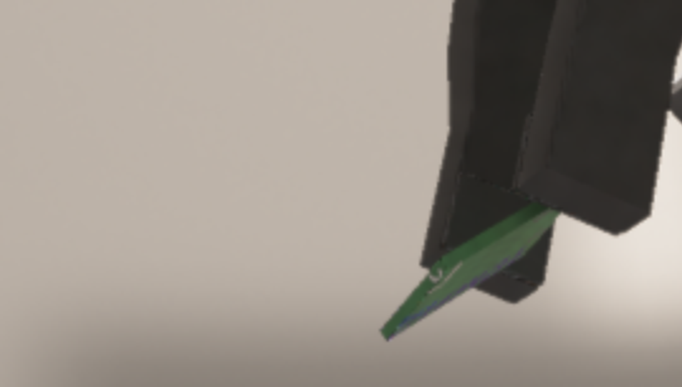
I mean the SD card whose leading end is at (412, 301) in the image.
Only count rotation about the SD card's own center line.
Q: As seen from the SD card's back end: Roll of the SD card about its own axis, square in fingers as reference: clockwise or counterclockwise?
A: clockwise

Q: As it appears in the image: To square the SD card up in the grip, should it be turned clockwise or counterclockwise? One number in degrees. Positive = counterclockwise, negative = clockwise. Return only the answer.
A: -8

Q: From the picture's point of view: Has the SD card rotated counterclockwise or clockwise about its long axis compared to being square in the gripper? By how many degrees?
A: 8° counterclockwise
